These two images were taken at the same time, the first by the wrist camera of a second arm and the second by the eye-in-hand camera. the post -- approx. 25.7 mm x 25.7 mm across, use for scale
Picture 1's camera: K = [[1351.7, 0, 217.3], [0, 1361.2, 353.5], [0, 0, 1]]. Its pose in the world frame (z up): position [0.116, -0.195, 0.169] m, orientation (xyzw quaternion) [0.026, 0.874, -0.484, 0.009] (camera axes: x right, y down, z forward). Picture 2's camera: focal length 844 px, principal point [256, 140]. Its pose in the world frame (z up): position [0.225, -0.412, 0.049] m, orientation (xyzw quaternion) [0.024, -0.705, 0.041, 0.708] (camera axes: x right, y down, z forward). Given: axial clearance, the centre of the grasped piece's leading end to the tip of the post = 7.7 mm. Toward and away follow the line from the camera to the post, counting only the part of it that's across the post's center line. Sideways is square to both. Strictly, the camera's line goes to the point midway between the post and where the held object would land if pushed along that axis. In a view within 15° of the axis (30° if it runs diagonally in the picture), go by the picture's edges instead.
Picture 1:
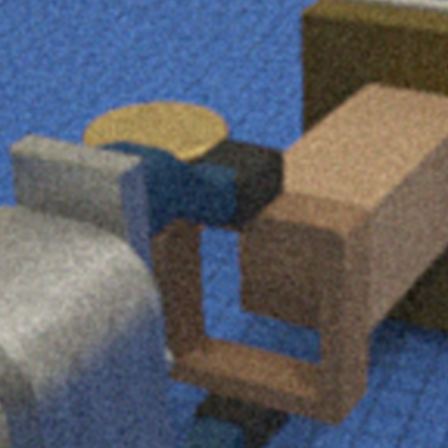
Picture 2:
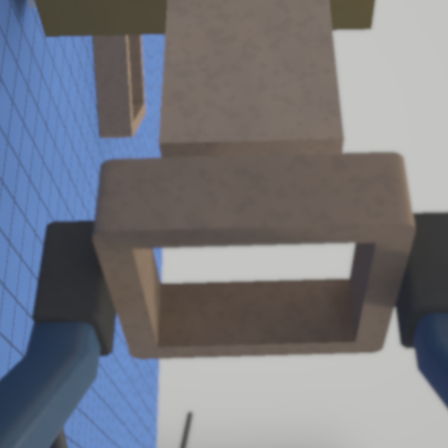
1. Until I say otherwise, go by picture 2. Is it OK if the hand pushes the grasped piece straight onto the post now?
Yes. It's lined up and straight, so slide it straight on.
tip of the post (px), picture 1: [298, 266]
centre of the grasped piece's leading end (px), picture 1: [272, 283]
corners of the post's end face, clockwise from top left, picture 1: [235, 190], [362, 217], [360, 341], [240, 311]
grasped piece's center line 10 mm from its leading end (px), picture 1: [246, 308]
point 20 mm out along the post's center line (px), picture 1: [246, 316]
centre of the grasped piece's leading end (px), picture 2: [253, 232]
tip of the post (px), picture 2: [252, 192]
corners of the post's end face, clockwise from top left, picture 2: [158, 143], [344, 138], [332, 234], [174, 238]
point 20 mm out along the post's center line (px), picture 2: [255, 315]
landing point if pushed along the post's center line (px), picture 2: [252, 187]
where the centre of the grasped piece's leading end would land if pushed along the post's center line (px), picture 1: [292, 264]

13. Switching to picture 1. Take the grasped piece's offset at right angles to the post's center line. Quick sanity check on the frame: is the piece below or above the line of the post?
Above

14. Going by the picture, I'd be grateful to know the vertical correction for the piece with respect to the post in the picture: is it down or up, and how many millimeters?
Down, 1.0 mm
